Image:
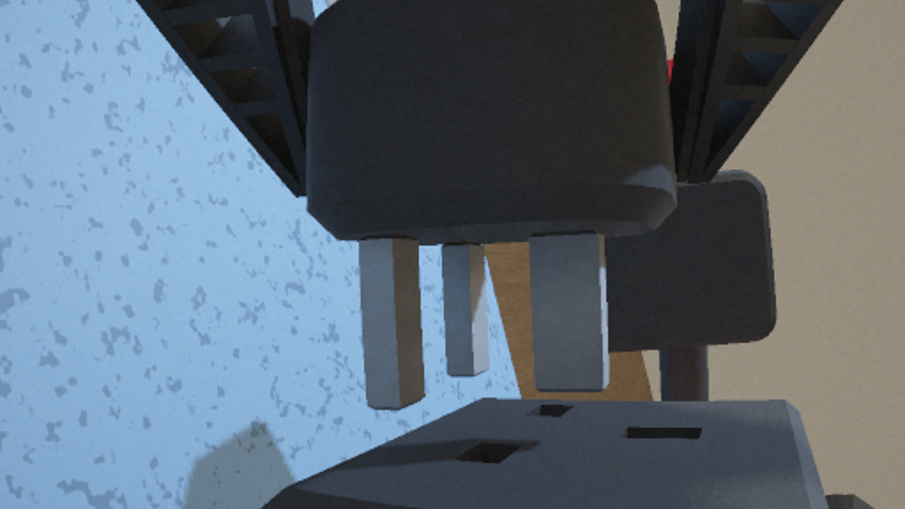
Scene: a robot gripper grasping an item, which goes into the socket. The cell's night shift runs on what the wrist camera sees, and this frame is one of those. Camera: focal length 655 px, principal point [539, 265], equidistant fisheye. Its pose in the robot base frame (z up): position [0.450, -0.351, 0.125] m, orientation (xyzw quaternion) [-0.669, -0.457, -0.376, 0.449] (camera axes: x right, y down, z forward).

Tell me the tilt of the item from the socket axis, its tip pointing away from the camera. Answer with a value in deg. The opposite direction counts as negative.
0.0
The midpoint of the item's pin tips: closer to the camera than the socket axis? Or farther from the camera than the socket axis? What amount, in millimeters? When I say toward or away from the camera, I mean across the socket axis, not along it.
0.7 mm farther
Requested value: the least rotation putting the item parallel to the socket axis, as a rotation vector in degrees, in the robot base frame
[0, 0, 0]
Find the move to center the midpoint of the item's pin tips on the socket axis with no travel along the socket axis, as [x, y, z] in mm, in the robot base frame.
[2.6, 2.0, 9.8]
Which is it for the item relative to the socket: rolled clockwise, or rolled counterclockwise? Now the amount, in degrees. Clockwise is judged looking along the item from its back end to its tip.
3.6° counterclockwise
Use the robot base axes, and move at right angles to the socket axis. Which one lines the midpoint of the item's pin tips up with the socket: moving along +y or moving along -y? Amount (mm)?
2.0 mm +y
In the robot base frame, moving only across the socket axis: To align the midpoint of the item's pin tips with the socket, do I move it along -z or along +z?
+z
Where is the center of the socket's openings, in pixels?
[599, 431]
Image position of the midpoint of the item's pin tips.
[510, 389]
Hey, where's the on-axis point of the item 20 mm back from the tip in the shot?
[503, 221]
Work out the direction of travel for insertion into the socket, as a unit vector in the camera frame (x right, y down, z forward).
[0.04, 1.00, -0.01]
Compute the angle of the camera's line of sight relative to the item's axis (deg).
79.9
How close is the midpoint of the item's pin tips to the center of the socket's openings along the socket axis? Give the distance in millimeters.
5.4 mm
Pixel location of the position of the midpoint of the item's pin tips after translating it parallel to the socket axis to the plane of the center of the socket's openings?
[512, 433]
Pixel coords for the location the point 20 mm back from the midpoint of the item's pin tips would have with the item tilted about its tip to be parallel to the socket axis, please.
[504, 221]
